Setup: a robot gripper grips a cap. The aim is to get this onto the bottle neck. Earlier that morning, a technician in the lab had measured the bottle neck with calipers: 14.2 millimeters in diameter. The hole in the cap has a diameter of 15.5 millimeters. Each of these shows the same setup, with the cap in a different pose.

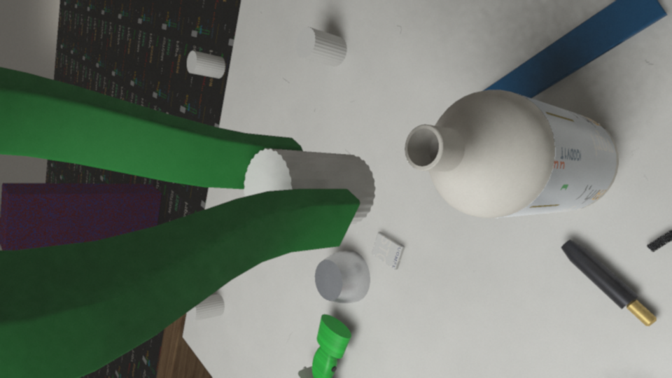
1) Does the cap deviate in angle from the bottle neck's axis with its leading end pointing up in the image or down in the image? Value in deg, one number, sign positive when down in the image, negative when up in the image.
0

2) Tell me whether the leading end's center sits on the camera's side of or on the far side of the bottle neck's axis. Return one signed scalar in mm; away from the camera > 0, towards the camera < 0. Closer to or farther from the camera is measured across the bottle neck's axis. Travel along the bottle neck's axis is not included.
+14.5

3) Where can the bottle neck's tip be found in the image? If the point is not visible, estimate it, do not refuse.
(422, 147)

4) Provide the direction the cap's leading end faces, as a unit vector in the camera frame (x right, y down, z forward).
[0.72, 0.00, 0.69]

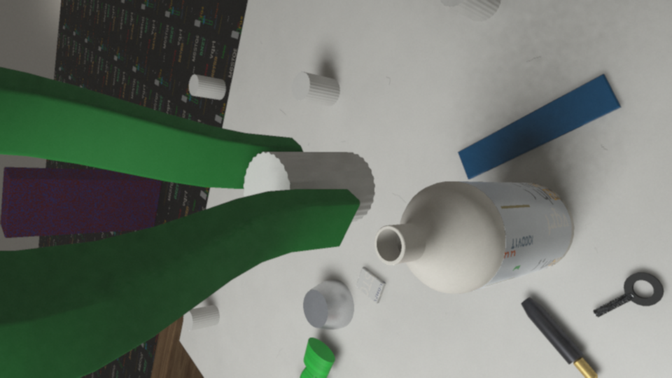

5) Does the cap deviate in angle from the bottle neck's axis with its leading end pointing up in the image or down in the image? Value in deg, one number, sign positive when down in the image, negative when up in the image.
-3

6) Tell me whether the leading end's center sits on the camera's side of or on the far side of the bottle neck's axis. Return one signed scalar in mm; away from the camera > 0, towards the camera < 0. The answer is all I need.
-8.4

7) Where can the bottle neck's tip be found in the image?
(388, 245)

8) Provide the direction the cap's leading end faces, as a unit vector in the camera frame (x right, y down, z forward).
[0.73, -0.06, 0.69]

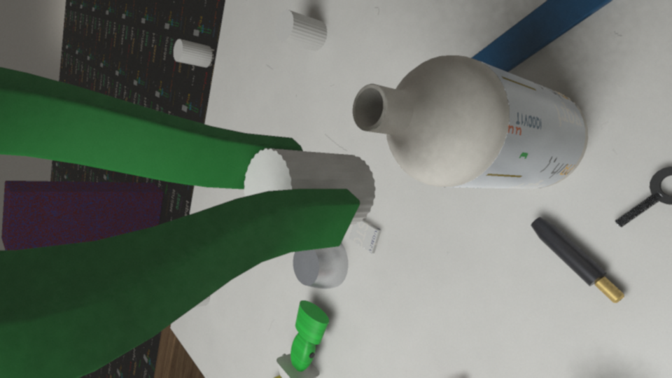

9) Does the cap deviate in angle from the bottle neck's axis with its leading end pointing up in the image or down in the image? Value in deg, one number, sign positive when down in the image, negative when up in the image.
0

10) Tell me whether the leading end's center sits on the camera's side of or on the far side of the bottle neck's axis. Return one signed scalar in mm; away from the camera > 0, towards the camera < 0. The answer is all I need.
+2.7

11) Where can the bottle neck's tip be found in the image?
(368, 107)

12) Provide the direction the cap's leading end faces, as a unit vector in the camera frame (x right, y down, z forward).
[0.72, 0.00, 0.69]
